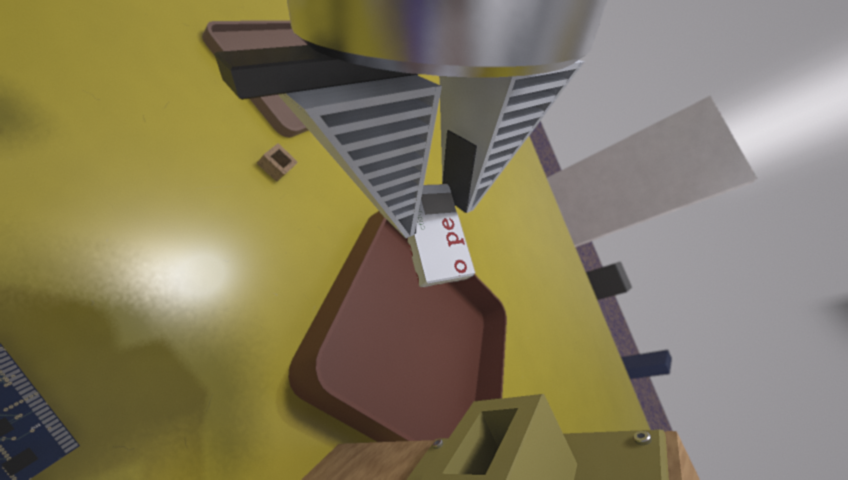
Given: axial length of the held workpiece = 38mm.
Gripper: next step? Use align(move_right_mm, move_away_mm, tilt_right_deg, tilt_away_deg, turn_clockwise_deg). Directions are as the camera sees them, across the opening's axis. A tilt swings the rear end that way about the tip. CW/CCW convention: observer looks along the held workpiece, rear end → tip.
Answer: align(-11.5, -20.0, -10, -14, -27)
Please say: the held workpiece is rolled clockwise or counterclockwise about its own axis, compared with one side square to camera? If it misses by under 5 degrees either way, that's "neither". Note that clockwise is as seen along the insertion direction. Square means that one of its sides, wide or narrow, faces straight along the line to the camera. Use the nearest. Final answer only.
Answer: counterclockwise
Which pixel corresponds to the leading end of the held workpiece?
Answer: (447, 281)
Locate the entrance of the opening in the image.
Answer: (482, 438)
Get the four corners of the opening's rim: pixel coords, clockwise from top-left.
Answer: (481, 411), (518, 407), (485, 475), (442, 473)
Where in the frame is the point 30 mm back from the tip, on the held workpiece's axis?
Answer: (427, 206)
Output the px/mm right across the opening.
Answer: 3.3
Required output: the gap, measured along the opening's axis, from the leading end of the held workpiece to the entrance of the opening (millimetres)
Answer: 44.9 mm
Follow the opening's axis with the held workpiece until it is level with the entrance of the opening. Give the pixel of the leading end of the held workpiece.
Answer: (501, 394)
